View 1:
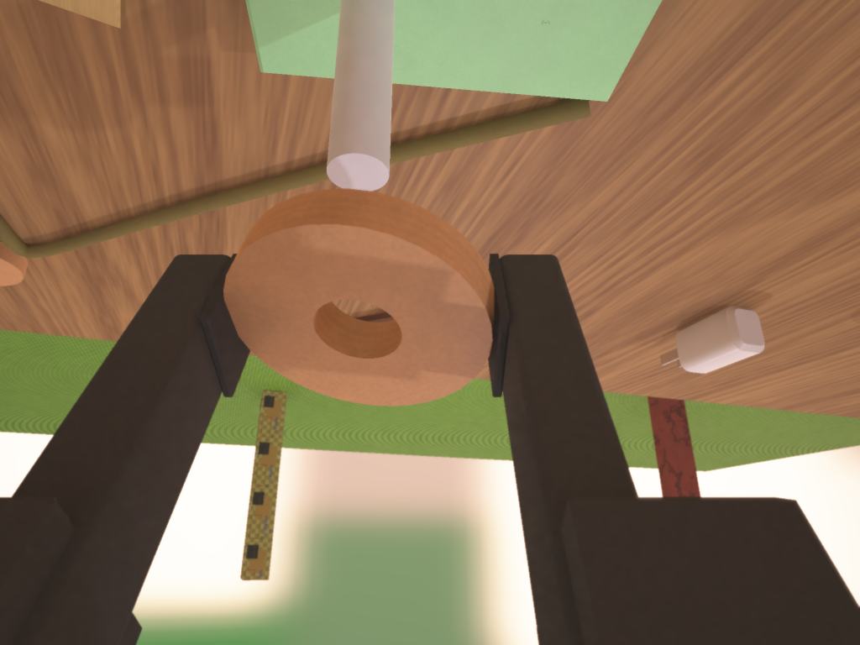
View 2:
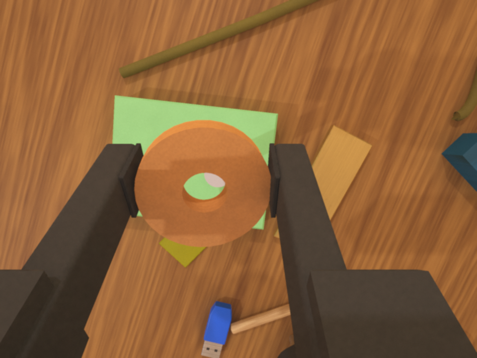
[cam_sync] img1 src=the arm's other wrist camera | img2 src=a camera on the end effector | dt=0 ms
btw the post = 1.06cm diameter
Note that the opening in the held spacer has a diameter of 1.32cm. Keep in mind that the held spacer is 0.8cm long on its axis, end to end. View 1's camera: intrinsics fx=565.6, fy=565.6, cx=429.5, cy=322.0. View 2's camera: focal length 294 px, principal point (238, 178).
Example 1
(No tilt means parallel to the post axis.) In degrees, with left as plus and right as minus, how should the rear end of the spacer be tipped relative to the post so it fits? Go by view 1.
-10°
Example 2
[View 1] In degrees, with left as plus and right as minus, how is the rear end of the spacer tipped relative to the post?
+10°
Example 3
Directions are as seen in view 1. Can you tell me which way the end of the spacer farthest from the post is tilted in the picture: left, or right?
Left
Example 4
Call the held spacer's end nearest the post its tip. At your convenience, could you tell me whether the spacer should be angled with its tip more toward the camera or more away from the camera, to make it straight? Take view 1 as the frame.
Toward
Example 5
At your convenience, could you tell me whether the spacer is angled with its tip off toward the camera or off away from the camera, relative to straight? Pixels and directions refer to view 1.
Away
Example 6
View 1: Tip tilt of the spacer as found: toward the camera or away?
As found, the tip is tilted 18° away from the camera.
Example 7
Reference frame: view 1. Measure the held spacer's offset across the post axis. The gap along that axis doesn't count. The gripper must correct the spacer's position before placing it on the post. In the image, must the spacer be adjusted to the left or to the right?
To the left
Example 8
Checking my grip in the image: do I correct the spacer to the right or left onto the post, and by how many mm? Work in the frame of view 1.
Left, 2.6 mm
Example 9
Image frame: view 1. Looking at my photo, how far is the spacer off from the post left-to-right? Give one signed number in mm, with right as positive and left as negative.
+2.6 mm
